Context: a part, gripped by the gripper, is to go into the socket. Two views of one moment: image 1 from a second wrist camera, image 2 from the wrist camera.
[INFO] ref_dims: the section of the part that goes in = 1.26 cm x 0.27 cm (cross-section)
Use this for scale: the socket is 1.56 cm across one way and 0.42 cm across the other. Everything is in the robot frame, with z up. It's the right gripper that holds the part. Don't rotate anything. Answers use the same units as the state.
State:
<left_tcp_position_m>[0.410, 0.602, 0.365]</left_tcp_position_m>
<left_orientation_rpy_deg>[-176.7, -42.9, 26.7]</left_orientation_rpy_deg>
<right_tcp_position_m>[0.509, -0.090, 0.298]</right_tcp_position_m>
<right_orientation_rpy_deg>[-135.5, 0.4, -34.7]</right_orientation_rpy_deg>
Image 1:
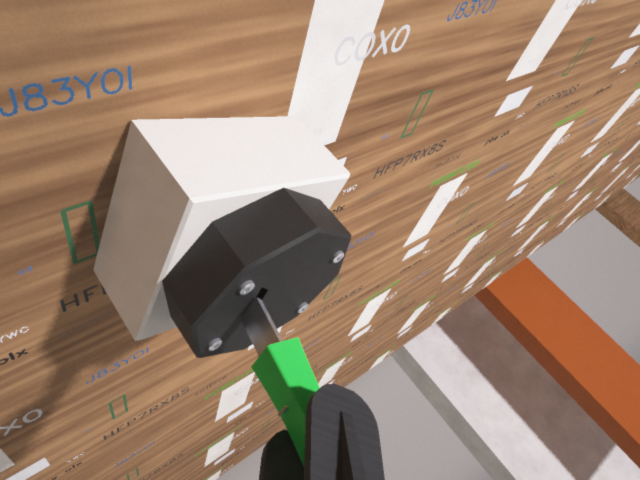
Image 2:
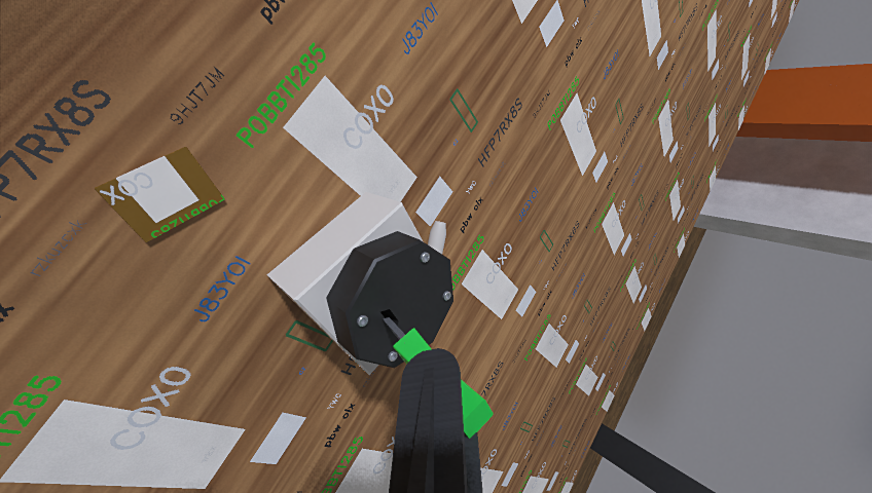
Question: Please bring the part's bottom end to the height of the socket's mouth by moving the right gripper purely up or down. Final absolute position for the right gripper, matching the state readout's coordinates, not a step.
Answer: [0.509, -0.090, 0.297]
